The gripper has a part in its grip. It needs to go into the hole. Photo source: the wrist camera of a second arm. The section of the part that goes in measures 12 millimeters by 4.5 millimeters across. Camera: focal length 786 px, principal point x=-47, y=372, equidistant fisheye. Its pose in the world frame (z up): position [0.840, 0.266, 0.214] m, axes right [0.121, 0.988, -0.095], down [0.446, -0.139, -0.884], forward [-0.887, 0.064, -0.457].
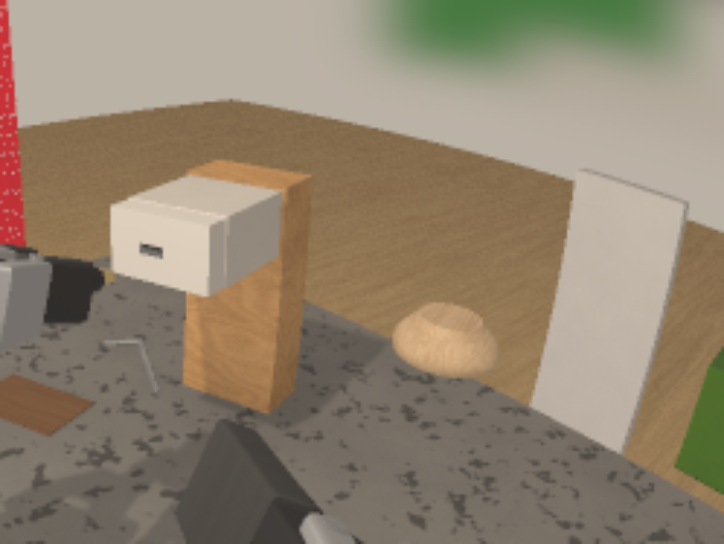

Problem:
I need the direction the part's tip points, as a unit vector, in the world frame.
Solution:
[-0.66, 0.73, -0.19]
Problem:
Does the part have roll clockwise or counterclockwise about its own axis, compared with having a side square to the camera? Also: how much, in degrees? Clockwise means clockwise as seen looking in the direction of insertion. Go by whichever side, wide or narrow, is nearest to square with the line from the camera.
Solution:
Unclear from this view: probably between 37° clockwise and 5° clockwise. A closer look or another angle would help.
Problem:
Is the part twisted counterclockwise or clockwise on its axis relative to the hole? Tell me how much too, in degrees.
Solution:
Unclear from this view: probably between 8° clockwise and 24° counterclockwise. A closer look or another angle would help.
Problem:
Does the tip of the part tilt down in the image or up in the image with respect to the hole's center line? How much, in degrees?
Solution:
Unclear from this view: probably between 29° up and 11° down. A closer look or another angle would help.
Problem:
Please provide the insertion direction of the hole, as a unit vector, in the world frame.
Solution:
[-0.58, 0.81, 0.00]
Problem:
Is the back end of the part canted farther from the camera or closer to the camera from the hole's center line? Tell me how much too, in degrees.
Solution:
Unclear from this view: probably between 28° closer and 11° farther. A closer look or another angle would help.
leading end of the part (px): x=102, y=273
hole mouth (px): x=150, y=250
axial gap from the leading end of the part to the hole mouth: 34 mm
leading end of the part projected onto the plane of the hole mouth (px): x=150, y=250
